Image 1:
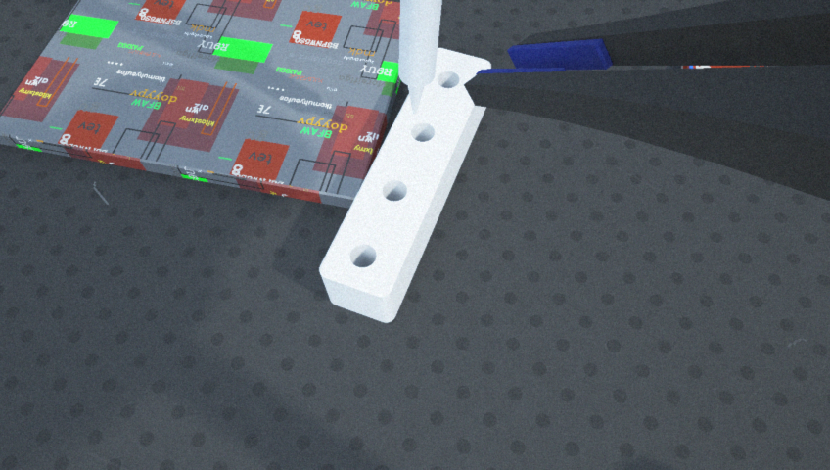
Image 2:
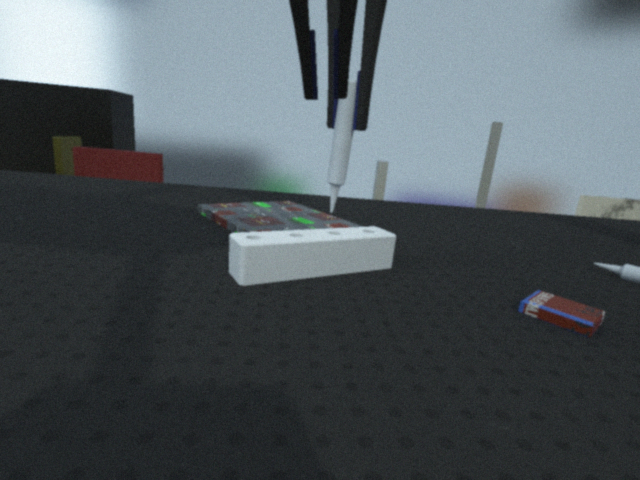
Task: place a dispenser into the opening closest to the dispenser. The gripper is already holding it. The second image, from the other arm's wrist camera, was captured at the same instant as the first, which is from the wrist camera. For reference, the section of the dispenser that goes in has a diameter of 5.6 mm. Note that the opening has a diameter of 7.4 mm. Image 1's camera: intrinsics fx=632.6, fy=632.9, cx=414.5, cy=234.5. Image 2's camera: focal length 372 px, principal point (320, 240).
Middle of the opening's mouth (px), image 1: (422, 132)
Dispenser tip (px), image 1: (414, 112)
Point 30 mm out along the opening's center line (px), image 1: (420, 61)
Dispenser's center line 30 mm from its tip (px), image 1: (419, 34)
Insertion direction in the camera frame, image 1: [0.03, 0.49, 0.87]
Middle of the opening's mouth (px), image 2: (334, 233)
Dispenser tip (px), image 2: (331, 212)
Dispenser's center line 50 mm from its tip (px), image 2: (346, 114)
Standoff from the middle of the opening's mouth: 11.3 mm
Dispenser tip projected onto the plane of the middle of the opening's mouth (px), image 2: (329, 232)
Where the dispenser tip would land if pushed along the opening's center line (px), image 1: (415, 136)

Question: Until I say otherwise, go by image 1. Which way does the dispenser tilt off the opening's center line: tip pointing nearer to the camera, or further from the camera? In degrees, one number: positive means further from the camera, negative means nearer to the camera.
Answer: 0

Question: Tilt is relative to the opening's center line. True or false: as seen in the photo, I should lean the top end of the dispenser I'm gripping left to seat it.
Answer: True

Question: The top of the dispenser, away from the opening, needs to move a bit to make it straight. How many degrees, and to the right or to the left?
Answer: 4° to the left

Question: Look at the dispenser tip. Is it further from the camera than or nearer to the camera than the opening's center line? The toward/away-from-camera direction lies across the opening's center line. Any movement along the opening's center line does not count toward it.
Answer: Nearer

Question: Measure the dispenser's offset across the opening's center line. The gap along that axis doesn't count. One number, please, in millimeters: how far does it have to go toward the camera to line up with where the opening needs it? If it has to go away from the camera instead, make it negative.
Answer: -1.6 mm
